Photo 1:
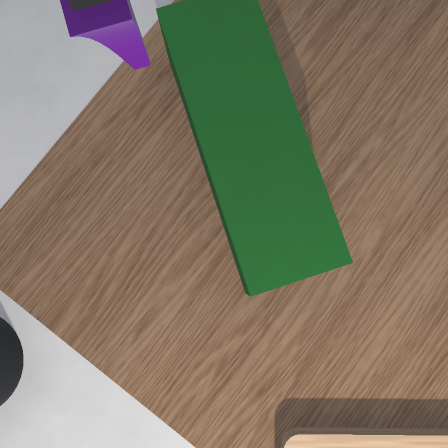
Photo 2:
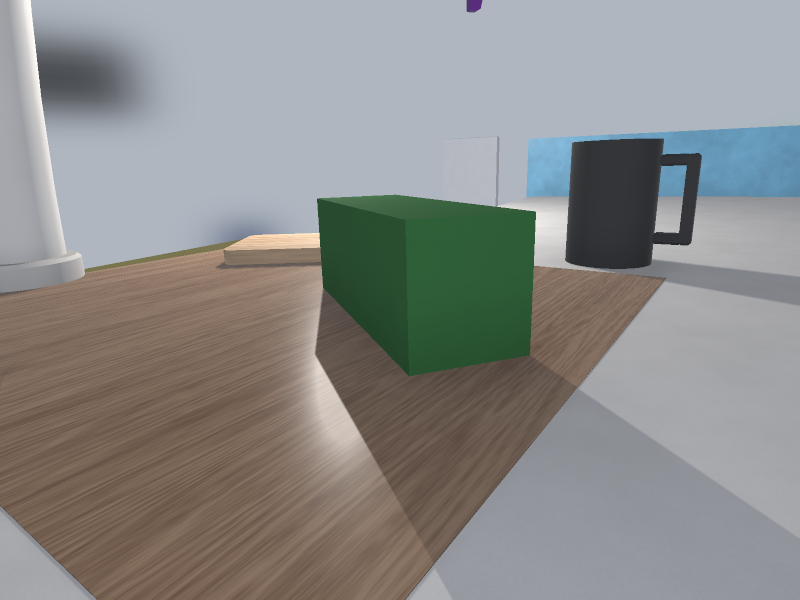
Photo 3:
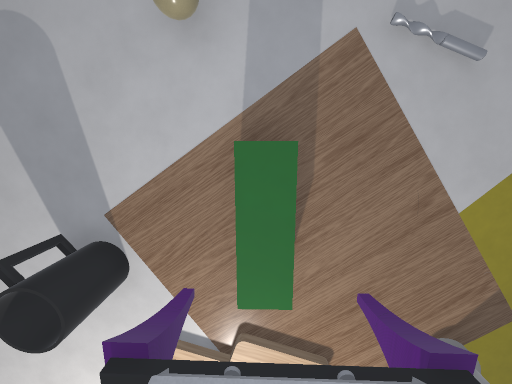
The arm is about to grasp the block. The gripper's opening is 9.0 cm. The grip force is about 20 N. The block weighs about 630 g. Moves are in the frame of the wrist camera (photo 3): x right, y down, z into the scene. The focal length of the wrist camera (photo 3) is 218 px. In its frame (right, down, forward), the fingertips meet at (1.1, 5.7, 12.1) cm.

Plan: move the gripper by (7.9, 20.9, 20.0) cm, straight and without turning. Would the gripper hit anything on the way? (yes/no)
yes

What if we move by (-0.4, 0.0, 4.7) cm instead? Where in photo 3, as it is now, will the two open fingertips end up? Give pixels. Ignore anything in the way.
(206, 264) and (323, 267)

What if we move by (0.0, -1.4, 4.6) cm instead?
(211, 245) and (329, 249)

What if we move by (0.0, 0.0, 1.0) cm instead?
(199, 284) and (349, 289)

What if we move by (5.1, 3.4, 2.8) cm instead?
(280, 323) and (413, 327)

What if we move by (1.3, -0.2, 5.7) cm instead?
(230, 257) and (340, 260)

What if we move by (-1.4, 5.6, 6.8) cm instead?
(201, 320) and (304, 323)

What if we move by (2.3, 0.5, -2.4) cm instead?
(231, 329) and (435, 335)

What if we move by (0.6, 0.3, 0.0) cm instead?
(205, 297) and (367, 302)
